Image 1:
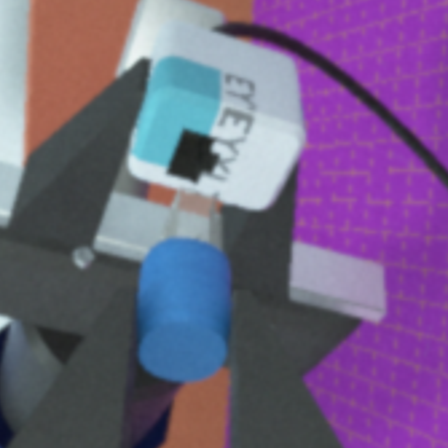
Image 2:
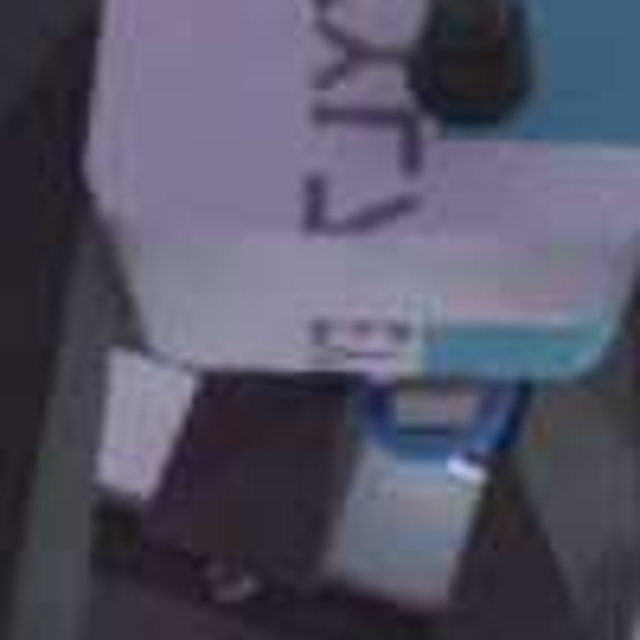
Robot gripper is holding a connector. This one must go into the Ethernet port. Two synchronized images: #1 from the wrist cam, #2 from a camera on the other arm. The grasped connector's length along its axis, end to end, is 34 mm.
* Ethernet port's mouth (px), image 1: (190, 156)
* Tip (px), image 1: (187, 215)
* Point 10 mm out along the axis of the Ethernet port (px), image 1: (188, 188)
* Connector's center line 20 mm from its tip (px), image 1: (184, 289)
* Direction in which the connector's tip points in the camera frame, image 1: [0.01, -0.64, 0.77]
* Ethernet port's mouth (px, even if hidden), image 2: (447, 240)
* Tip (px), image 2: (438, 317)
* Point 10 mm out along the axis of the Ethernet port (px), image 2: (441, 286)
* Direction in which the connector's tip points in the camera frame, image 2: [0.00, -0.42, -0.91]
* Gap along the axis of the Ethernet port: 17.7 mm
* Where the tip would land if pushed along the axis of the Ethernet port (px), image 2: (448, 239)
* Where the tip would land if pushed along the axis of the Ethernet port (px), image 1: (189, 156)
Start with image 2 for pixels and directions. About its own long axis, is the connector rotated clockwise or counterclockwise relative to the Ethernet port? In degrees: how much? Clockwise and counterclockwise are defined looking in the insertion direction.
0°
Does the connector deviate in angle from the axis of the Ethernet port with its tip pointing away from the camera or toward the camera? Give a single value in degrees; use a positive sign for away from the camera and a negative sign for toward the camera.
-5
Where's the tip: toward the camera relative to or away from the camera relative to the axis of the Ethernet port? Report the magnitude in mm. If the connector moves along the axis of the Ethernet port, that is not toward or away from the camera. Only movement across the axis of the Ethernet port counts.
0.1 mm away
